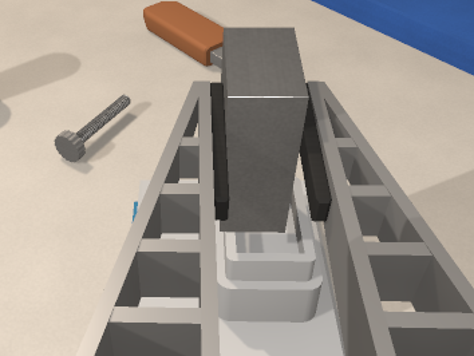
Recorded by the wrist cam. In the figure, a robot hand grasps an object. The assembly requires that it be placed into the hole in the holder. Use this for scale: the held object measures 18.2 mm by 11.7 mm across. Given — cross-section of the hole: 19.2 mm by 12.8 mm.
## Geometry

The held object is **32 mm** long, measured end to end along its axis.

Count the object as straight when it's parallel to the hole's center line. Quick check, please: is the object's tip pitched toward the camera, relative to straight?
No
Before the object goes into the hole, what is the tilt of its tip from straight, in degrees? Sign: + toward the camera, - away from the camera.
-4.4°
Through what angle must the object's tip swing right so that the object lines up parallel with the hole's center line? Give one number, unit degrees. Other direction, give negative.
1.0
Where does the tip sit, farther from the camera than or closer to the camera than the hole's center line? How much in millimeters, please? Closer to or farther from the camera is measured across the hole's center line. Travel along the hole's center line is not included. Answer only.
Closer, 2 mm
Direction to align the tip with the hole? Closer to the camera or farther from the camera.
Farther
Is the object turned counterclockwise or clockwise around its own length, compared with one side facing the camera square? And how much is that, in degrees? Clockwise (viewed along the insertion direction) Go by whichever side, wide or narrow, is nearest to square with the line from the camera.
Counterclockwise, 8.1 degrees
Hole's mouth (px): [265, 216]
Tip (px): [249, 194]
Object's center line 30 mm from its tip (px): [262, 68]
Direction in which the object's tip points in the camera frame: [0.02, 0.73, 0.69]
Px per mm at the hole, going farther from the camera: 3.6
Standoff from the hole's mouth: 7 mm
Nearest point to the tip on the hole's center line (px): [268, 188]
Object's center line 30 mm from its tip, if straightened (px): [259, 60]
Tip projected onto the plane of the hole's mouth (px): [246, 221]
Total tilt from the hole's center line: 4.5 degrees
